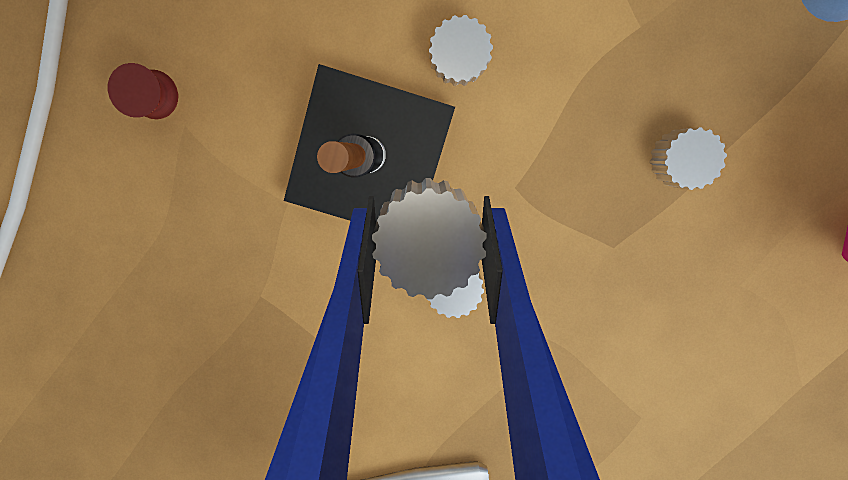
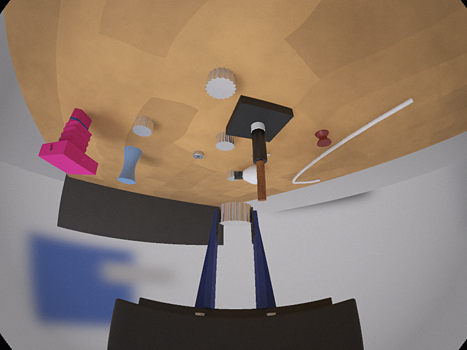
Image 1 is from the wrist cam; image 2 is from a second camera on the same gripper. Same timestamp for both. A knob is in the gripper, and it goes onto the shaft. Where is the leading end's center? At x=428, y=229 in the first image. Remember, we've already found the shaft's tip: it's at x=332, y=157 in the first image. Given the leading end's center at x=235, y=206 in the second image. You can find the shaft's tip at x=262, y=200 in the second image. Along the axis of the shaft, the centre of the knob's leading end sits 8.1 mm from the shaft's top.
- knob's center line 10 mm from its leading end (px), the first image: x=429, y=240
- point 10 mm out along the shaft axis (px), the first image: x=325, y=157
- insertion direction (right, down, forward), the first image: [0.00, -0.18, 0.98]
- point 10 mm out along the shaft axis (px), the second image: x=262, y=211
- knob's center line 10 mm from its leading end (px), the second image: x=235, y=218
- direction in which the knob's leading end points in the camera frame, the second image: [0.01, -0.90, 0.44]
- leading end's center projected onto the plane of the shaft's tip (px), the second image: x=235, y=196
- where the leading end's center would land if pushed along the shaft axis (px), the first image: x=428, y=224
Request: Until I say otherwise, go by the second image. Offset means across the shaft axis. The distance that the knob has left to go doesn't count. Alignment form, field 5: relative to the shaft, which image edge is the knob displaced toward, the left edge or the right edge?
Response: Left edge
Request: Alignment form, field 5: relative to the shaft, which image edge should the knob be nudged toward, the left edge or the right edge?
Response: Right edge
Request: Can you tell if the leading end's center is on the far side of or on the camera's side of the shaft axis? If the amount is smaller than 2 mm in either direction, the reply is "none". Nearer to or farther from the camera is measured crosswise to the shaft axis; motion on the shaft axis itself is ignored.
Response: camera's side
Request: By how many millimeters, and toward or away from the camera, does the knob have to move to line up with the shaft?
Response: 19 mm away from the camera.
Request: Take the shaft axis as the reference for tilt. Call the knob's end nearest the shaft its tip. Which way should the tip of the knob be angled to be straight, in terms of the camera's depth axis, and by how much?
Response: Toward the camera, 6.0°
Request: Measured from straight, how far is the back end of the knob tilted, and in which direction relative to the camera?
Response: 6.0°, toward the camera
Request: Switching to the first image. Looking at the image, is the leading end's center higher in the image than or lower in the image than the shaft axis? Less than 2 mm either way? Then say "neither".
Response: lower
